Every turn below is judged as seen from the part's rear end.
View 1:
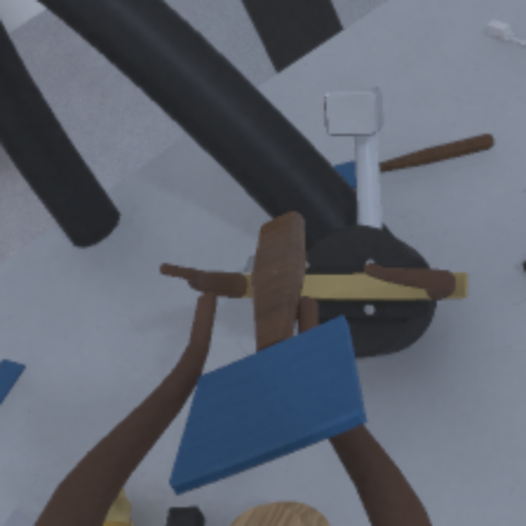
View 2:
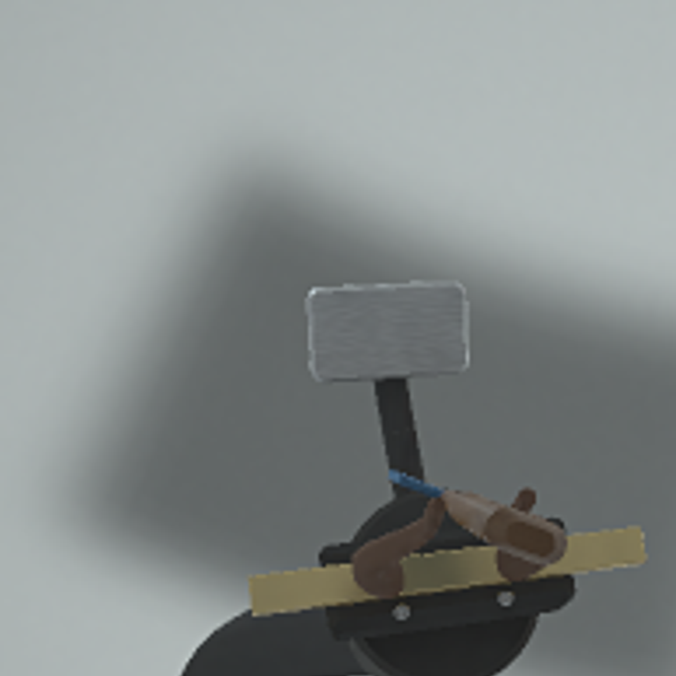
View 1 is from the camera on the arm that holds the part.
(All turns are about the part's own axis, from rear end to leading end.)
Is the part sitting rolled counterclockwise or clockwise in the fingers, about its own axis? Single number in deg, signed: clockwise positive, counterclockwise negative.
-27
